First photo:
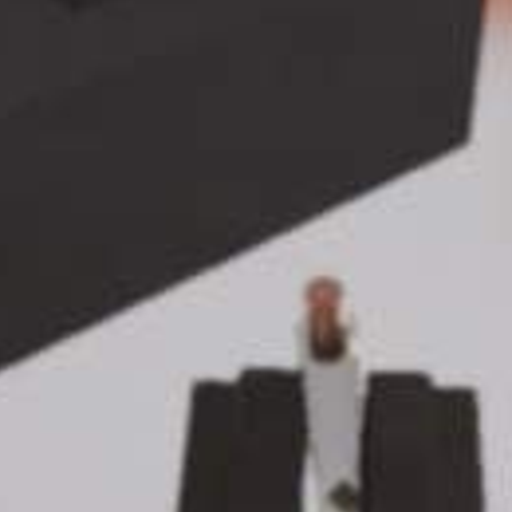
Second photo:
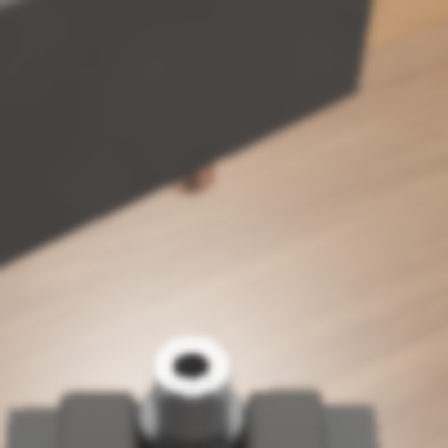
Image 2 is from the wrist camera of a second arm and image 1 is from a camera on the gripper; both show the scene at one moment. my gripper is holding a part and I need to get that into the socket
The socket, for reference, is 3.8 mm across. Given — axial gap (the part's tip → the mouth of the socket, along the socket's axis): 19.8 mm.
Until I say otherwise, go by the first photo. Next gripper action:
It's lined up and straight, so slide it straight in.
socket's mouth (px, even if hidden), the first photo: (309, 106)
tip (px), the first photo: (323, 290)
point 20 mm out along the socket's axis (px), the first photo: (323, 291)
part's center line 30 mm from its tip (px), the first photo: (336, 473)
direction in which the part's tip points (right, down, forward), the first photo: [-0.03, -0.56, -0.82]
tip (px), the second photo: (189, 179)
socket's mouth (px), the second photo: (191, 365)
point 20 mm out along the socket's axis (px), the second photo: (189, 177)
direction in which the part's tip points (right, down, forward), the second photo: [-0.01, 0.61, 0.79]
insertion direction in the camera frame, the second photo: [-0.01, 0.61, 0.79]
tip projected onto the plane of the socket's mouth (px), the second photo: (191, 365)
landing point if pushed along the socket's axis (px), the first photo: (310, 106)
